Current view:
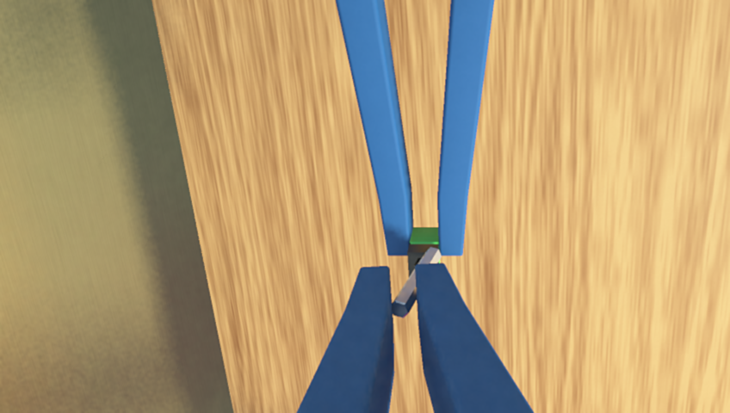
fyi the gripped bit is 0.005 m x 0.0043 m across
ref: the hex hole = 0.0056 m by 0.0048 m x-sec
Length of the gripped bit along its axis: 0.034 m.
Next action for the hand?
Swing the gripped bit's rear end 11.4° right, pivoting on its tip. Roll it 10.6° counterclockwise, as seen from its rear end. Move the gripped bit 2.8 mm left and 5.3 mm farther from the camera. Then push it straight in.

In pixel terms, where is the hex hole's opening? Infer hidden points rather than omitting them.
(422, 265)

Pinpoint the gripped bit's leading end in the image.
(433, 254)

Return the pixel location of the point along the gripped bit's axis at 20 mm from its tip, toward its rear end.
(415, 283)

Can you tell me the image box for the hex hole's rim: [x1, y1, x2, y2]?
[414, 258, 431, 272]

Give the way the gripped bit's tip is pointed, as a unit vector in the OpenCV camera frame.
[0.37, -0.30, 0.88]

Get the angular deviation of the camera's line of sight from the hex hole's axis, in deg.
25.3

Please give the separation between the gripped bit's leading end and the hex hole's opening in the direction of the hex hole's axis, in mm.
2.2

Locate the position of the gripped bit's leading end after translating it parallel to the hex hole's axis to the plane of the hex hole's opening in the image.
(434, 251)
